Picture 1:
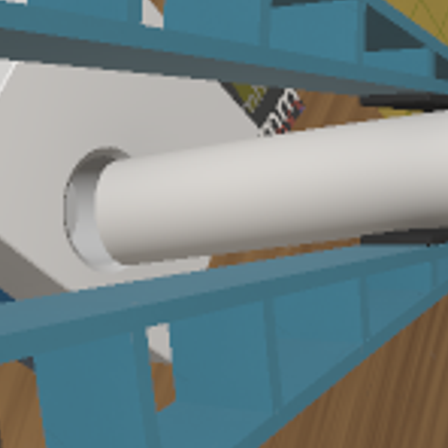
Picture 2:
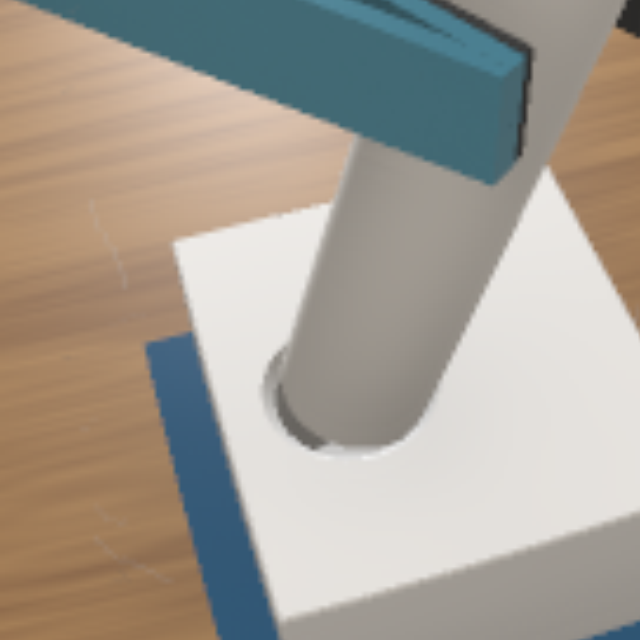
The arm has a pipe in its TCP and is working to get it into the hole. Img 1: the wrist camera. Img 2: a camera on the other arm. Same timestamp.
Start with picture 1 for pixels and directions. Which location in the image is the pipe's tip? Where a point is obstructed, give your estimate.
(123, 213)

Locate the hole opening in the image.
(108, 210)

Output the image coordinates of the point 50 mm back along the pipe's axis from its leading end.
(328, 184)

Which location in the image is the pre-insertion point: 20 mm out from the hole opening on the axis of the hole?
(166, 210)

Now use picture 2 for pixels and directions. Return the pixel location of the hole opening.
(350, 386)

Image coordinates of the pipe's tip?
(354, 381)

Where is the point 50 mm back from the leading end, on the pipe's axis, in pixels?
(447, 153)

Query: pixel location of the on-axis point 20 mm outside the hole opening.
(339, 294)

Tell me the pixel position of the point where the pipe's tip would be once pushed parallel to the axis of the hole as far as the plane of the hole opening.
(356, 395)

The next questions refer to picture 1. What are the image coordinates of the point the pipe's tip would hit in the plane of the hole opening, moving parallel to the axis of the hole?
(114, 213)

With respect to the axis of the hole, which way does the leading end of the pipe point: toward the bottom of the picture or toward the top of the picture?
down

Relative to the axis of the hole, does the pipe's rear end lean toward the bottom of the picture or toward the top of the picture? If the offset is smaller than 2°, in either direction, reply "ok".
up

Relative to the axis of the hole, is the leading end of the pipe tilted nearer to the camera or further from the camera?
nearer

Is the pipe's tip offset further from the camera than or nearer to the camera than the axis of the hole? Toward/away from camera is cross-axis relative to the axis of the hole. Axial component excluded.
further

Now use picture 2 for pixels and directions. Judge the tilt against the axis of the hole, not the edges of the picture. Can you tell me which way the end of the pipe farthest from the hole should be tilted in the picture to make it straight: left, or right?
Left

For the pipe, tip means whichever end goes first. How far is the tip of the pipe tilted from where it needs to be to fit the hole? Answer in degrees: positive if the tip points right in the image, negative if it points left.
-15°
